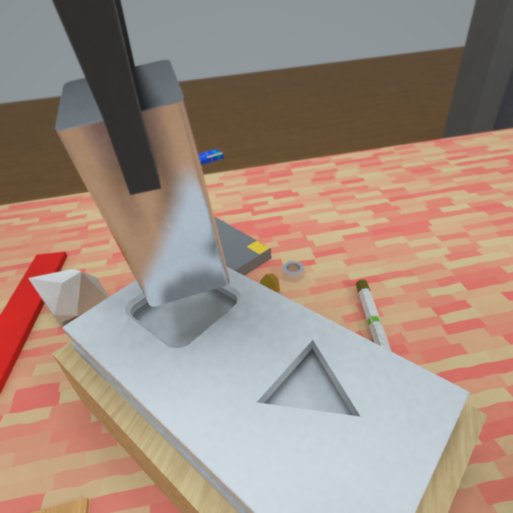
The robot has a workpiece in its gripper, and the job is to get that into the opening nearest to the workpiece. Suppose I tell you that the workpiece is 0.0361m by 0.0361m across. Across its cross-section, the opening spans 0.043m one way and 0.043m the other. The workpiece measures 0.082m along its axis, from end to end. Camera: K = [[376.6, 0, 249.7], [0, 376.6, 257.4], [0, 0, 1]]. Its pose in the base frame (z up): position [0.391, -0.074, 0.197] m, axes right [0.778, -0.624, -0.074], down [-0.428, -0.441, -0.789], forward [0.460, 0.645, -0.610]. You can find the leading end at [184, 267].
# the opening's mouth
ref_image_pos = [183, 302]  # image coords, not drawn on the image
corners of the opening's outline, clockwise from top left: [124, 308], [187, 265], [242, 296], [178, 349]
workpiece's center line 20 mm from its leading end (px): [173, 235]
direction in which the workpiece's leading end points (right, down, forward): [0.12, 0.68, 0.73]
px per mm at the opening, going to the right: 2.0
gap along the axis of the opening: 26.7 mm
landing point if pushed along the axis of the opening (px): [194, 308]
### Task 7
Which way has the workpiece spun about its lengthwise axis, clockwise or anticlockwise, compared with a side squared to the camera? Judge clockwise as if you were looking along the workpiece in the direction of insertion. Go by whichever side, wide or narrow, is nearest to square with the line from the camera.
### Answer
clockwise
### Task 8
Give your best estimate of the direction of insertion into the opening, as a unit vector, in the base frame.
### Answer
[0.00, 0.00, -1.00]
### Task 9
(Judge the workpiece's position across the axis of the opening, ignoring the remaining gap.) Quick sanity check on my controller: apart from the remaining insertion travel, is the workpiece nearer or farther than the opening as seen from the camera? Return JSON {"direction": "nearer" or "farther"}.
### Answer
{"direction": "nearer"}
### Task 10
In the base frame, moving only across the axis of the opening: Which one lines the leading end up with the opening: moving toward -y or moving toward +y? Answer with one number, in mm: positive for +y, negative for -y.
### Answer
+7.6
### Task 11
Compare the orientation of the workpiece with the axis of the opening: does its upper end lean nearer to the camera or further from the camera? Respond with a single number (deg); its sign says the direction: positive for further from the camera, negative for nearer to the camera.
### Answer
-8
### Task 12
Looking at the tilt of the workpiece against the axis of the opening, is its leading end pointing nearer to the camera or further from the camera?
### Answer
further
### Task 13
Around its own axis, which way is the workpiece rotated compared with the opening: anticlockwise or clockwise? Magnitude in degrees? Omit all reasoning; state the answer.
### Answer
clockwise, 34°
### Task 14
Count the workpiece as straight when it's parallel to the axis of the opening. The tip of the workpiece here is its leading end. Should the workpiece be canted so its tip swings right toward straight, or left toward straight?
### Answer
Left
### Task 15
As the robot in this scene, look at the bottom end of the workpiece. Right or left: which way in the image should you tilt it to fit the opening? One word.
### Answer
left
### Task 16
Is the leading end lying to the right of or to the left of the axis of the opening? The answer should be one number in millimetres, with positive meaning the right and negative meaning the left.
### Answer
+4.6
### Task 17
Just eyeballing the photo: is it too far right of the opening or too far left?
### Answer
It's too far right.
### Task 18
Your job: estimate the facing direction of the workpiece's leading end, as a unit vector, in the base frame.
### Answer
[0.14, 0.09, -0.99]
